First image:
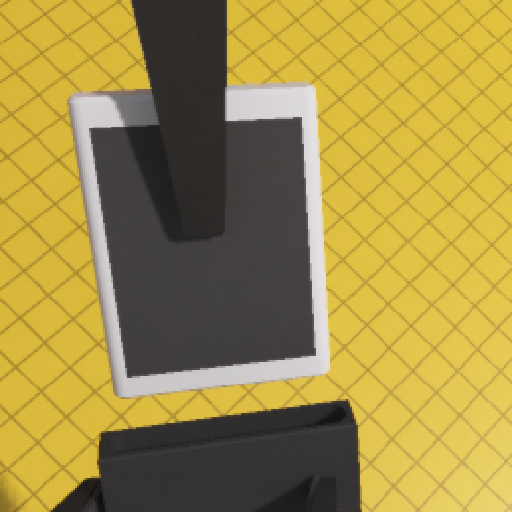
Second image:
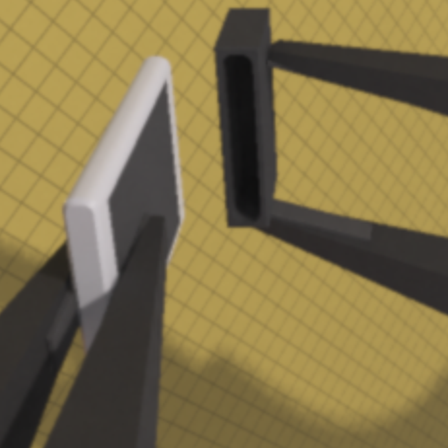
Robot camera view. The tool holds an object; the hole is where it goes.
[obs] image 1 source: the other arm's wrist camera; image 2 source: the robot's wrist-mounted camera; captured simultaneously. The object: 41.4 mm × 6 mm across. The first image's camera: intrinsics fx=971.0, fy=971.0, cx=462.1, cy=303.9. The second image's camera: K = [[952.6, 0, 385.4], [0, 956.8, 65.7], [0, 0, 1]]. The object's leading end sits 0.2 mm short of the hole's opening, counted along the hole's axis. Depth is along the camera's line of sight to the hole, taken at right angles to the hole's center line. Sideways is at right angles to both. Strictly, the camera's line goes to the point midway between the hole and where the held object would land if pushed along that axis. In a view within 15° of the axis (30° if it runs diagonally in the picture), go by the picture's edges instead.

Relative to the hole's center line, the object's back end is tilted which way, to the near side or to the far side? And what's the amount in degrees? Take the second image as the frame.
0 degrees

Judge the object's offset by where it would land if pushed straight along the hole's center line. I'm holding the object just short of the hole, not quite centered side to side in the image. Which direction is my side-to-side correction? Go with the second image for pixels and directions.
Rightward.

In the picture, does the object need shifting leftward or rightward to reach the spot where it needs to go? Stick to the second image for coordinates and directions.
It needs shifting rightward.

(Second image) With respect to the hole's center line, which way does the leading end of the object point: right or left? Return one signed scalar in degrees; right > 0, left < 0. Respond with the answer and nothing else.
0
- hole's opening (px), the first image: (229, 427)
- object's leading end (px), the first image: (225, 381)
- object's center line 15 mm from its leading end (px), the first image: (217, 312)
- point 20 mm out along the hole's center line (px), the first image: (219, 328)
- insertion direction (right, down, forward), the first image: [-0.01, 0.91, 0.42]
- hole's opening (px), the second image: (242, 142)
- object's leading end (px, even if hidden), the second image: (164, 141)
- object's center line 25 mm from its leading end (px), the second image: (138, 203)
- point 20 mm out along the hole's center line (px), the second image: (229, 190)
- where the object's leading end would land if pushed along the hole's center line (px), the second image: (164, 141)
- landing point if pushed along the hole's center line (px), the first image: (225, 382)
